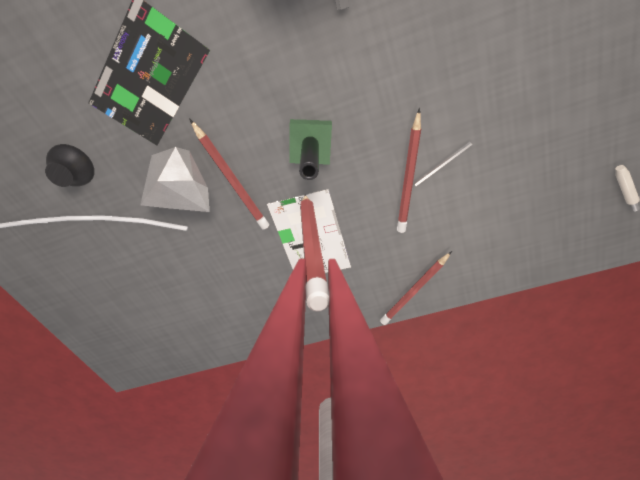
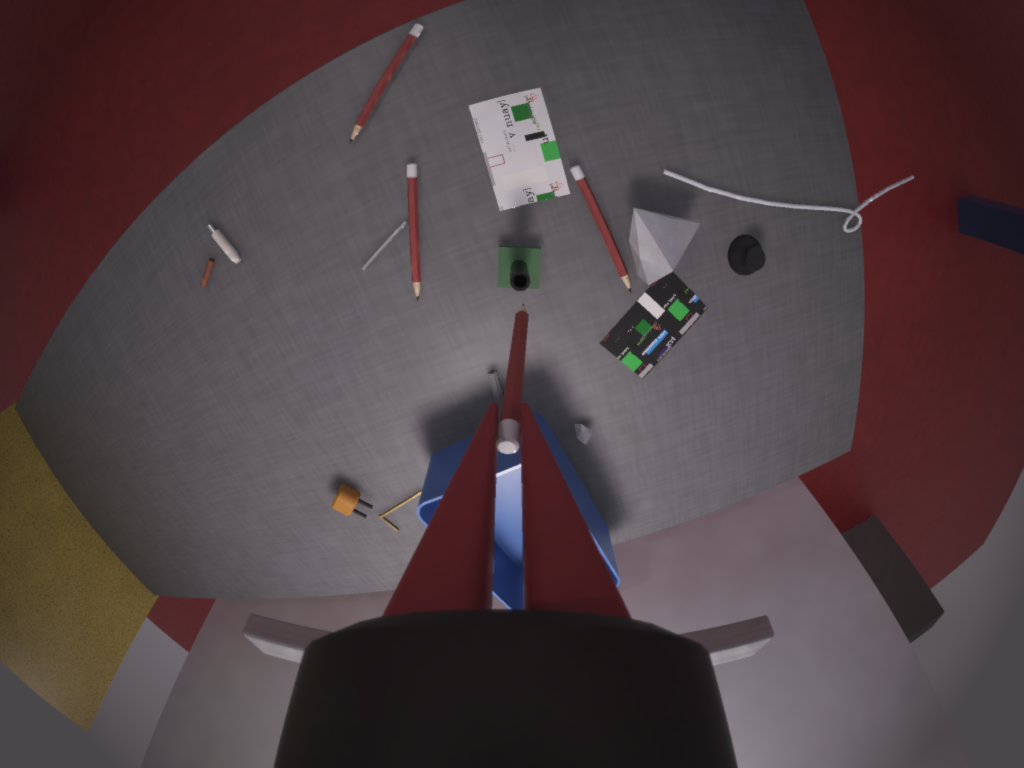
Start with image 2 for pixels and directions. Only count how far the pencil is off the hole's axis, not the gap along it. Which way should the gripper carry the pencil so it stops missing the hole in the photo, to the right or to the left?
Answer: It should carry it to the left.
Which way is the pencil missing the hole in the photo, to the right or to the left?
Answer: It's missing it to the right.
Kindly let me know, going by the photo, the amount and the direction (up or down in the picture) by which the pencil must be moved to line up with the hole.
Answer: Up, 3.9 mm
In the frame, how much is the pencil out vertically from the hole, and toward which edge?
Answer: 3.9 mm, toward the bottom edge
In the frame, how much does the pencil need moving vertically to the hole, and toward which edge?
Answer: 3.9 mm, toward the top edge
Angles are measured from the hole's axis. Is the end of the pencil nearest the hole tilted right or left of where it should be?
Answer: right
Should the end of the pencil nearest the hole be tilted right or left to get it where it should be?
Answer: left
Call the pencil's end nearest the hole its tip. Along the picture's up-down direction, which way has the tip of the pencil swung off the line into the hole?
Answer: Upward
